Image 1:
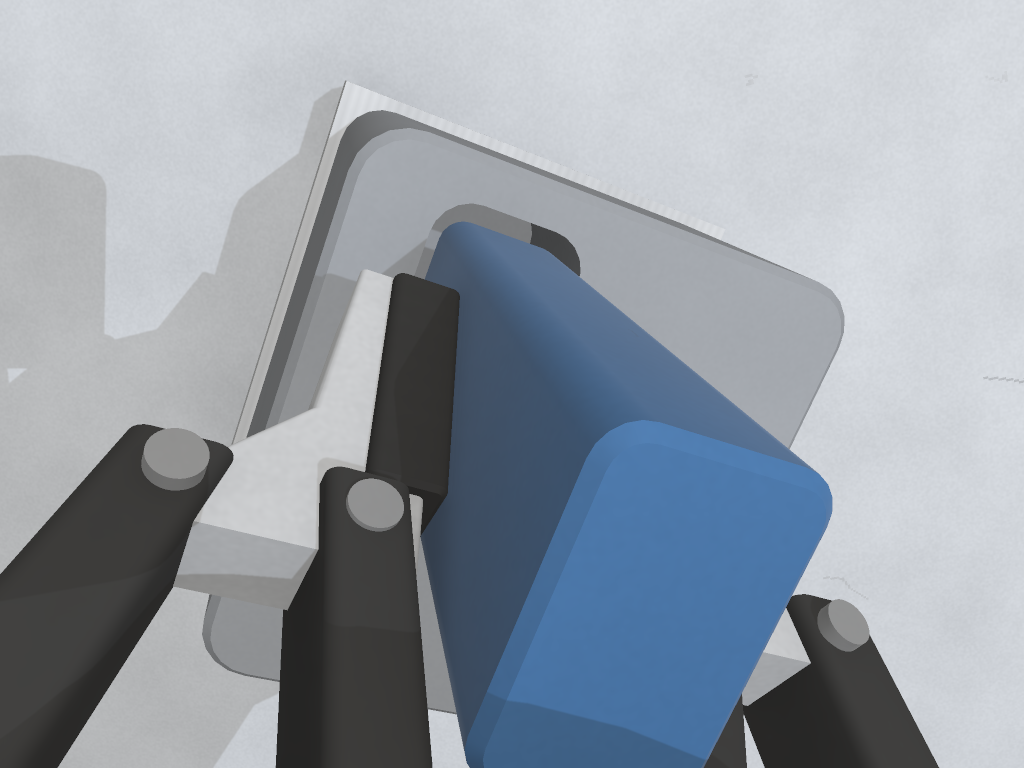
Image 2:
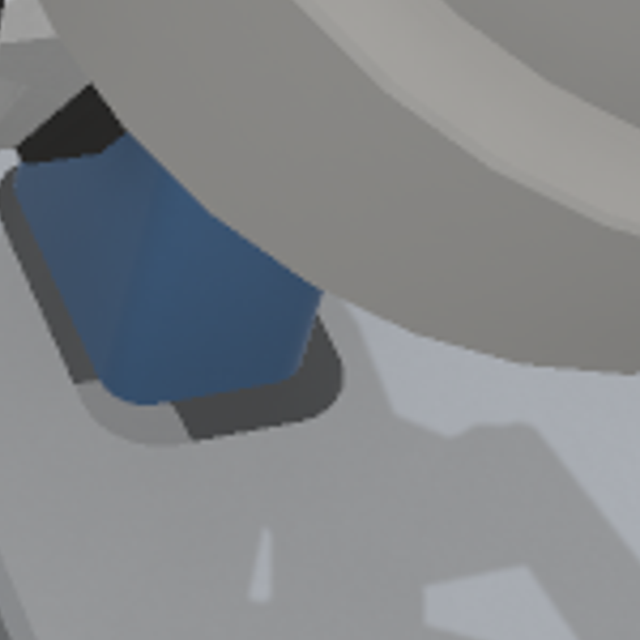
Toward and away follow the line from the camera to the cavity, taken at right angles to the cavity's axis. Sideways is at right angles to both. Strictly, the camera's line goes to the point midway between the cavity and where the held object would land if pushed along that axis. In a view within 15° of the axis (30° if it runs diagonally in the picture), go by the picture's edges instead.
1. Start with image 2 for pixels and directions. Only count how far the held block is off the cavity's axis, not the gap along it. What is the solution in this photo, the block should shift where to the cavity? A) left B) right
B

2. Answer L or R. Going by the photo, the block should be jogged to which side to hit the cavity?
R

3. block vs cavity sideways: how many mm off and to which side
1.2 mm, left

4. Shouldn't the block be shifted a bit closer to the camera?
No
